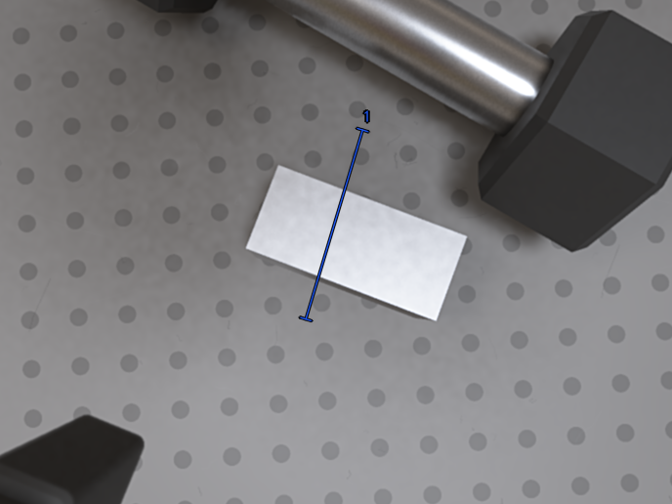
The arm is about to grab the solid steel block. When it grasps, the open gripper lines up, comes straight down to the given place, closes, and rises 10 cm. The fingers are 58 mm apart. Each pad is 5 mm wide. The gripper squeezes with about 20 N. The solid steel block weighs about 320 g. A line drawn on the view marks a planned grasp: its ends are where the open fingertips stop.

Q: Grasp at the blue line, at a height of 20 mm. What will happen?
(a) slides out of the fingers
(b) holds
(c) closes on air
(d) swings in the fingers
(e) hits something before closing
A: b
